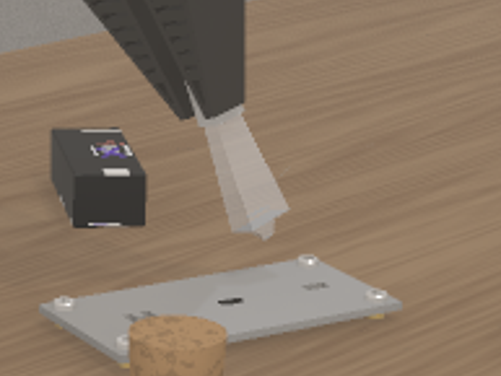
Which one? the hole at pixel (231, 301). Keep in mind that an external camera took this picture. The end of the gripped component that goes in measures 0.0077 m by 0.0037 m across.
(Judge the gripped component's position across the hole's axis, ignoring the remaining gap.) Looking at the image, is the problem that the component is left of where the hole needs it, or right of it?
It's right of it.

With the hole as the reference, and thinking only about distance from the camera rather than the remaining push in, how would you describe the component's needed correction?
Closer to the camera

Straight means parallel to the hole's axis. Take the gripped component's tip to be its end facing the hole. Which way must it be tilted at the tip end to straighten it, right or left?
left

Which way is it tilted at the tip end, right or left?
right

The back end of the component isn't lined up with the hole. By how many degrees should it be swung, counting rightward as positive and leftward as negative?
+23°
